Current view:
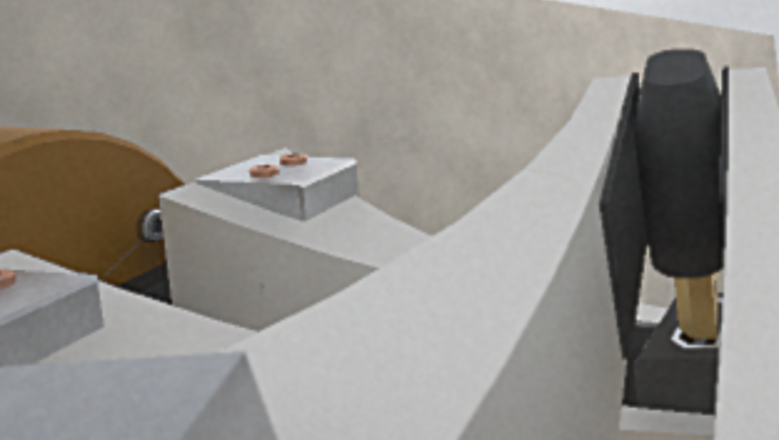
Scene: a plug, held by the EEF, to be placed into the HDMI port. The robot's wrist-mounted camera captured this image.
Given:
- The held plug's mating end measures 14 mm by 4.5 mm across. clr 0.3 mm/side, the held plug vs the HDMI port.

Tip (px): (699, 306)
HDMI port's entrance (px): (705, 322)
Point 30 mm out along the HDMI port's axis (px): (682, 87)
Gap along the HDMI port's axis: 3.0 mm
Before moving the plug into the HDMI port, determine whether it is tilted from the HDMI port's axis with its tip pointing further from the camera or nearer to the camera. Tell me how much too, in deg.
14 deg further
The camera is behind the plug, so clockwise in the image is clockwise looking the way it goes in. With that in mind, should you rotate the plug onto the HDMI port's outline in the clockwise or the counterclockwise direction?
Rotate it in the clockwise direction.
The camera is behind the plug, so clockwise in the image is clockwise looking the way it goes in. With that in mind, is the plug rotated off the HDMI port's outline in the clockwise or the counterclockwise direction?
It's rotated off in the counterclockwise direction.
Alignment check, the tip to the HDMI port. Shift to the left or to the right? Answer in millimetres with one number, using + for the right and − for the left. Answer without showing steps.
+0.5
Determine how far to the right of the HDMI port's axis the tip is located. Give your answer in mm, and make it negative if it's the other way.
-0.5
